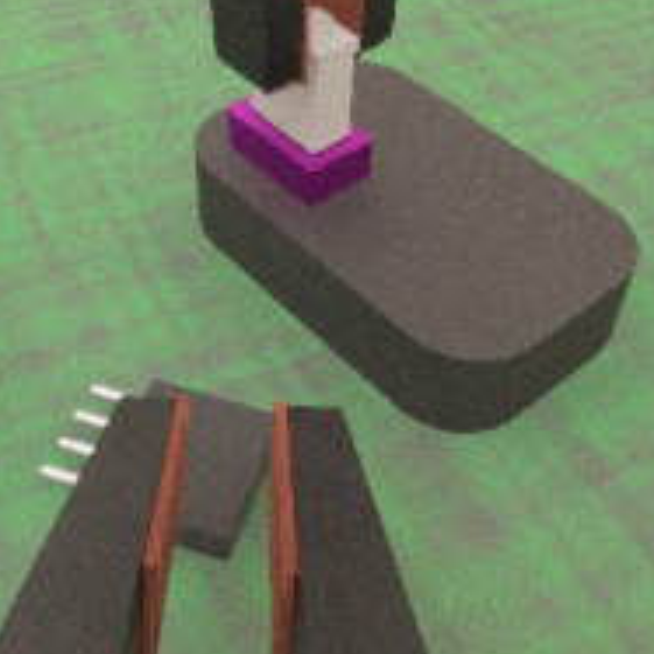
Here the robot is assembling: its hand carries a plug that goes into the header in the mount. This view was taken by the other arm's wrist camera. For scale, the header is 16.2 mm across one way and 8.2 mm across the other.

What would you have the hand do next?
It's lined up and straight, so push it straight in.
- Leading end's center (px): (299, 123)
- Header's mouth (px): (299, 123)
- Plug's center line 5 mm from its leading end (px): (300, 97)
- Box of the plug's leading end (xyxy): [251, 93, 348, 155]
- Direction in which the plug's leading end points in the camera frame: [-0.04, 0.71, 0.71]
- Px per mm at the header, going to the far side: 3.7
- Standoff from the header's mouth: 0.2 mm
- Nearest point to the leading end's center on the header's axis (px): (299, 123)
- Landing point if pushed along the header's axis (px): (299, 123)
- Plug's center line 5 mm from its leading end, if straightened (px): (300, 97)
